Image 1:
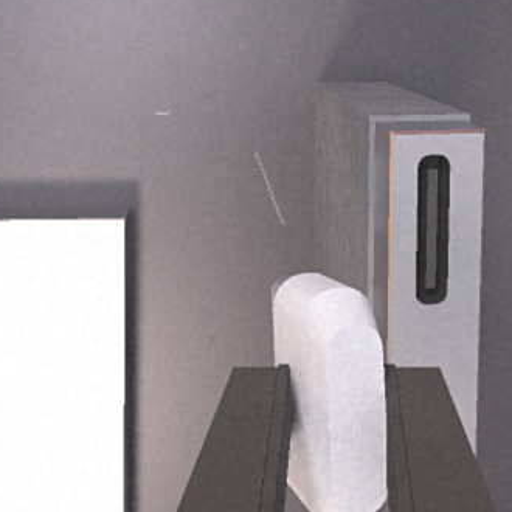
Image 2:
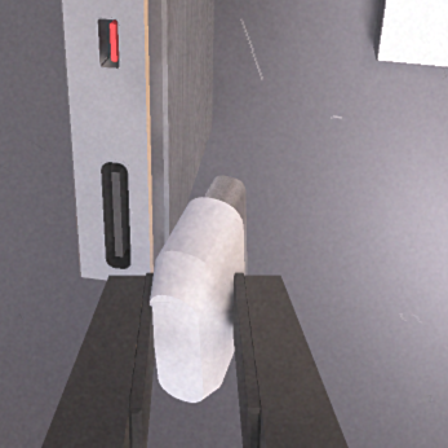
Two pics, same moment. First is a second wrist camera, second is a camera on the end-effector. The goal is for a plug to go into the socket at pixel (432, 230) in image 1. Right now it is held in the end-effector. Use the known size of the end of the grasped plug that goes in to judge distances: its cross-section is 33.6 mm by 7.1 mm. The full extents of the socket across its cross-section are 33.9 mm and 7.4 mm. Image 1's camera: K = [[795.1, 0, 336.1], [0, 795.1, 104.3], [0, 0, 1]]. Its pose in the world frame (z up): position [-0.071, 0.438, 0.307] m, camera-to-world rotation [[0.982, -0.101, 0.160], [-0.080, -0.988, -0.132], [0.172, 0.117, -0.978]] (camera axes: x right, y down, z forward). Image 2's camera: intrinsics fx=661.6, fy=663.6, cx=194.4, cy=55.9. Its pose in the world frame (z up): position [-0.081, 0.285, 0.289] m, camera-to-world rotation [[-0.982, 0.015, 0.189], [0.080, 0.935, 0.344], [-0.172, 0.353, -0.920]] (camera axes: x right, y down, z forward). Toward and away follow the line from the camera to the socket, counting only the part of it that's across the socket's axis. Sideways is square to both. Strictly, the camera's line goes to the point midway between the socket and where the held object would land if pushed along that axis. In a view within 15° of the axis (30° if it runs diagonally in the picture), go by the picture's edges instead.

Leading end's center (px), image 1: (293, 366)
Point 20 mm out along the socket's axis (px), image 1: (462, 258)
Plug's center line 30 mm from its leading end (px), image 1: (357, 420)
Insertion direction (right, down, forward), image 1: [-0.17, -0.12, 0.98]
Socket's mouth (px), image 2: (116, 217)
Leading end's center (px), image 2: (231, 236)
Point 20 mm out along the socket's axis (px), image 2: (93, 264)
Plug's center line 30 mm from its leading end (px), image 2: (177, 351)
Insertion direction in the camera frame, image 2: [0.17, -0.35, 0.92]
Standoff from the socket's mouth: 26 mm
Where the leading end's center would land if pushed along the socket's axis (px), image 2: (243, 174)
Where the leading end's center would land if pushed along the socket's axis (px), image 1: (279, 313)
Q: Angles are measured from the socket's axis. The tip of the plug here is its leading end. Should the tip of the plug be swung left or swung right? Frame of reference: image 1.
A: It should be swung right.
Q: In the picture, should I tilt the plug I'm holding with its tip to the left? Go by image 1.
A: No
